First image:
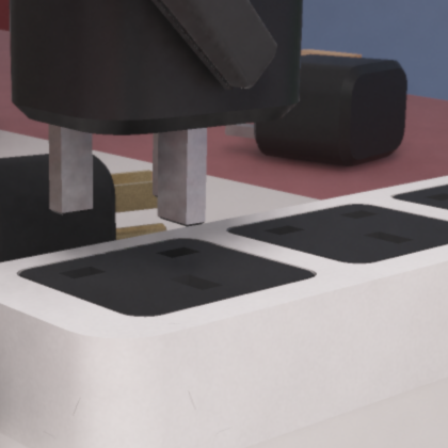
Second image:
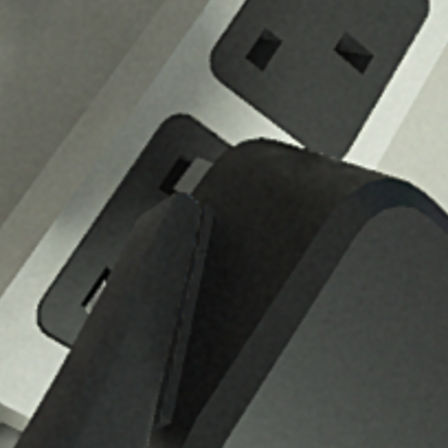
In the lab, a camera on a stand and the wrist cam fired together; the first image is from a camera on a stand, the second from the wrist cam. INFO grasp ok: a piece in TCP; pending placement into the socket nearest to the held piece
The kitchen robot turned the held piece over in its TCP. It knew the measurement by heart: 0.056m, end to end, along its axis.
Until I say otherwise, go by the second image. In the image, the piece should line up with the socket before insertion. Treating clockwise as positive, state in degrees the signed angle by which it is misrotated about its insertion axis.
+4°
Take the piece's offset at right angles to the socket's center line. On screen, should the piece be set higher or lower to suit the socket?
lower
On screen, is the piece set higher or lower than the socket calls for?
higher
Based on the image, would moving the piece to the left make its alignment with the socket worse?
Yes
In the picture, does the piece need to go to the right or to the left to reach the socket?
It needs to go to the right.
